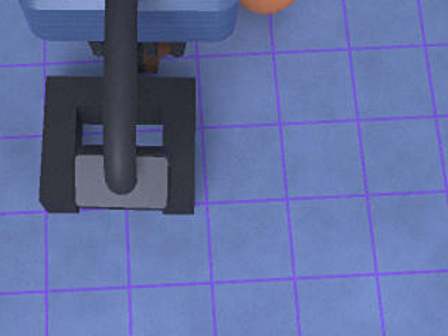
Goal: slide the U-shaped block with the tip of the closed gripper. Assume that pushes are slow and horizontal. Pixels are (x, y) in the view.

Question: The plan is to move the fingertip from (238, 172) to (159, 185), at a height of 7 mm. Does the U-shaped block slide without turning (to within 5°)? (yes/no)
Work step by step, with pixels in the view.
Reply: In the view, it goes mostly left.
The center of mass is at (121, 134). Projected to the push's height, it's at (122, 139).
The push's line passes below the center of mass.
Pushing left, below the center of mass, turns it clockwise.
Answer: no
